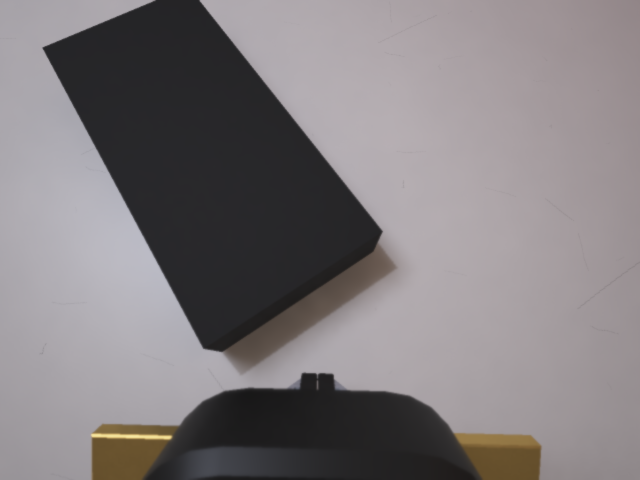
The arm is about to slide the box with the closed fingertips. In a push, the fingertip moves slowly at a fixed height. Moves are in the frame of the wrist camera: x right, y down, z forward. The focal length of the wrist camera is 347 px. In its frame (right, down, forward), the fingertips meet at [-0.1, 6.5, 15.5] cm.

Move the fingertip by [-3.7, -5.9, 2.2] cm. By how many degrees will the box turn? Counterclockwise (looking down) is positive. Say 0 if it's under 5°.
0

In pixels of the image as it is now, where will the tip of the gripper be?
[246, 251]

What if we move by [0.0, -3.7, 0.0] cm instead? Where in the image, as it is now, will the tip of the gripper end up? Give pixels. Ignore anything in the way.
[317, 301]
